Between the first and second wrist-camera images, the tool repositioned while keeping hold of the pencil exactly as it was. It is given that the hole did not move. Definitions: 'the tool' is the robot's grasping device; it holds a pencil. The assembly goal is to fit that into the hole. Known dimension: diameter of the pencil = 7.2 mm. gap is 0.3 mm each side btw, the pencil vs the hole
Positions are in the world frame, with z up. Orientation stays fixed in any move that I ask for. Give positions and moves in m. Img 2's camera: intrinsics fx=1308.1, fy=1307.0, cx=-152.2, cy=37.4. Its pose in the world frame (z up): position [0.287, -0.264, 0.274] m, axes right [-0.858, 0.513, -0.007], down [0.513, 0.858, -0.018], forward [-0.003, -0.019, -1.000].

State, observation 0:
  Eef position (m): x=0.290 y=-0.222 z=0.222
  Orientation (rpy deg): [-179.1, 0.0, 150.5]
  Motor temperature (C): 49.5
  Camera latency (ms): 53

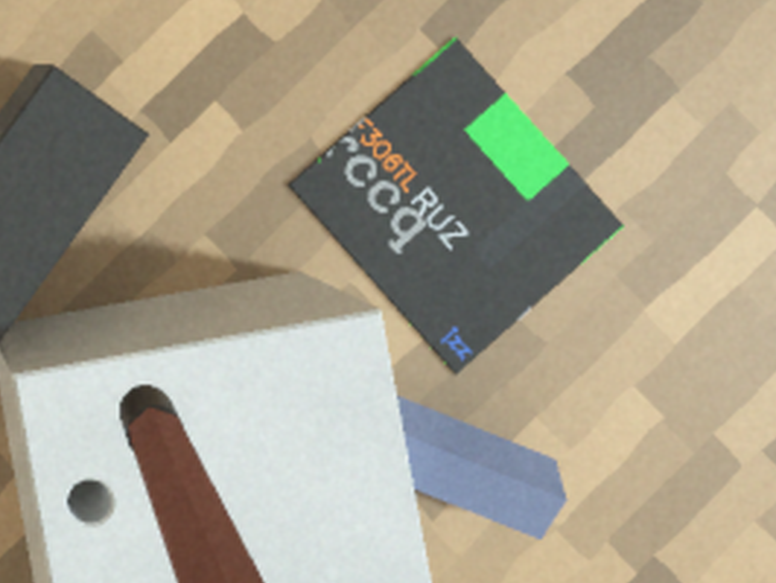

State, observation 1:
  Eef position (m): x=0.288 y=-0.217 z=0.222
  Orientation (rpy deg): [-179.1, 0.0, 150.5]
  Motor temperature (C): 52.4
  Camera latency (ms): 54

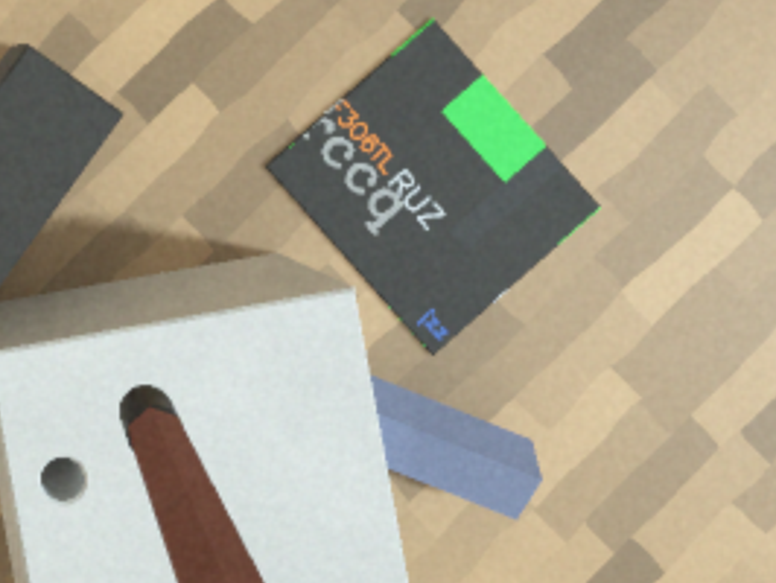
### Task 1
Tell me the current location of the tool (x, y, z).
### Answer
x=0.288 y=-0.217 z=0.222
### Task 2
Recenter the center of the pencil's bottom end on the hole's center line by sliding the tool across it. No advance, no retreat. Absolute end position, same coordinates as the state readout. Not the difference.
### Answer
x=0.304 y=-0.195 z=0.222
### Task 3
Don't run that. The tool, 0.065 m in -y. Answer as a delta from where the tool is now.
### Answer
x=0.000 y=-0.065 z=0.000
